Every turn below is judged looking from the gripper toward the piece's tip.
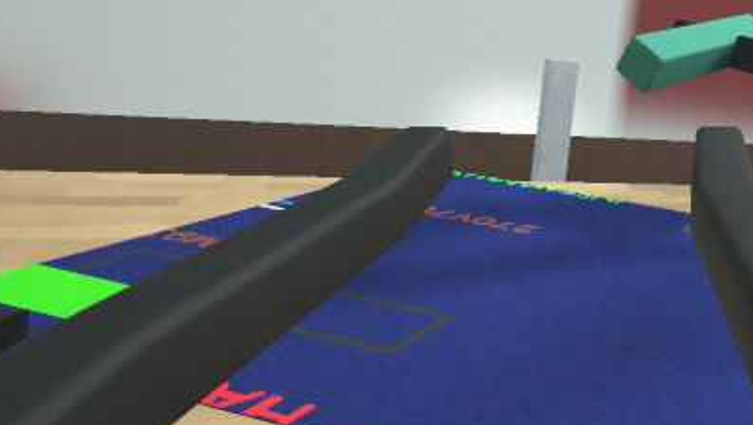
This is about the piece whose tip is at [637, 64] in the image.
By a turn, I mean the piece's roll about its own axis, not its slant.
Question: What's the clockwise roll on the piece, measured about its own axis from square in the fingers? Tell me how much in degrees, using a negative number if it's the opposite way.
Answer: -24
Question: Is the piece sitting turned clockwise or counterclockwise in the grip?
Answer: counterclockwise
